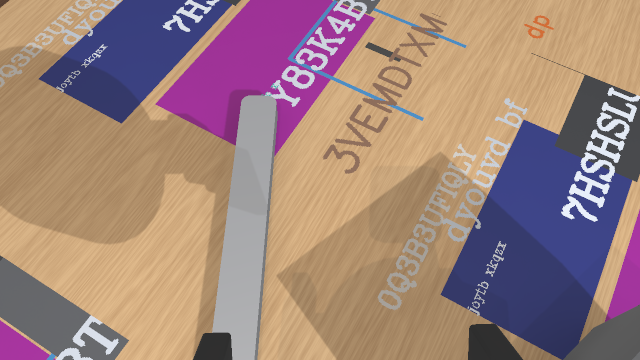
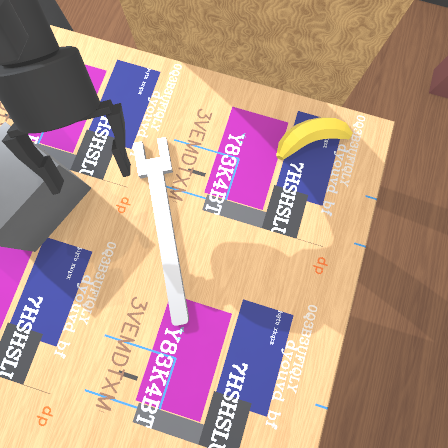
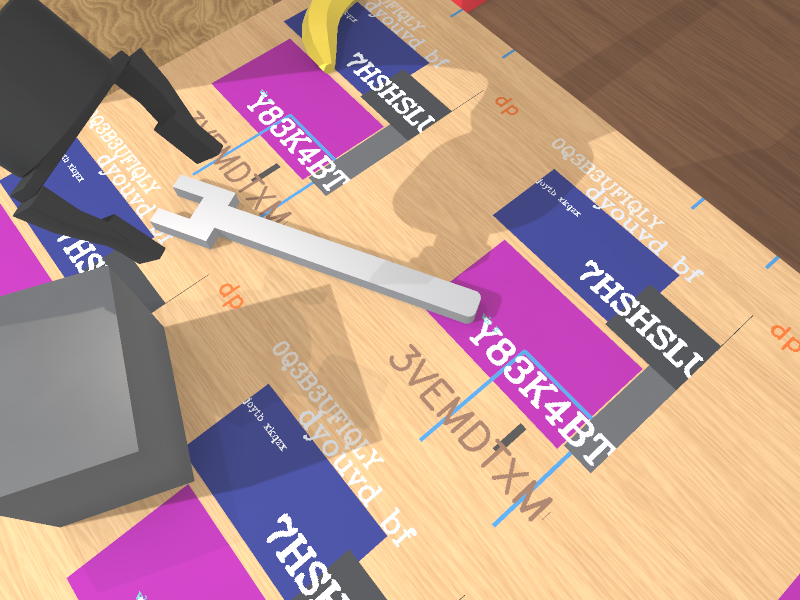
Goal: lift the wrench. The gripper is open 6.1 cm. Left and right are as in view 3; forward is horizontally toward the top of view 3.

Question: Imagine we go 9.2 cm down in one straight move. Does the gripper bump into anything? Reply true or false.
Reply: true
